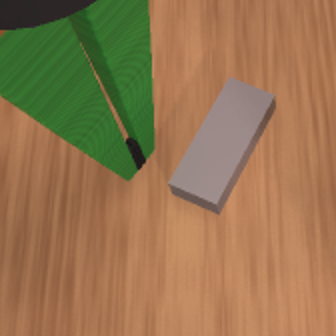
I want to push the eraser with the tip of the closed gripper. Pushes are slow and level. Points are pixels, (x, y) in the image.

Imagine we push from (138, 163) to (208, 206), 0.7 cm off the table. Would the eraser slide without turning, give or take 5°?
No

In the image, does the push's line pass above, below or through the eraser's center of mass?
Below it
